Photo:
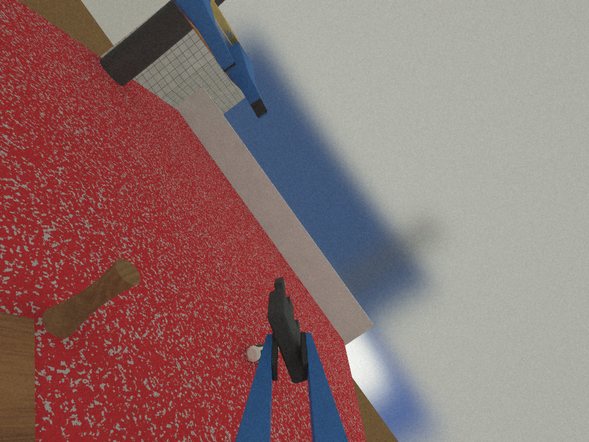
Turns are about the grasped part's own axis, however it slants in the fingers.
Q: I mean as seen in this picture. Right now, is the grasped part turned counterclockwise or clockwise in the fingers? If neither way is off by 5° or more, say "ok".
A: Counterclockwise

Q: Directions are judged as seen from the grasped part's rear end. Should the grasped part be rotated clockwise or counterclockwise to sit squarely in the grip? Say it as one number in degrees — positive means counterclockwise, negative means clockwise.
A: -17

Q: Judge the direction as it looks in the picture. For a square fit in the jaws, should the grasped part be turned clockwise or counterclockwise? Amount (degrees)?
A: 17° clockwise

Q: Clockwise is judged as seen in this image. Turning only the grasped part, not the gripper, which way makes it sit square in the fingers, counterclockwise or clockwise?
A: Clockwise
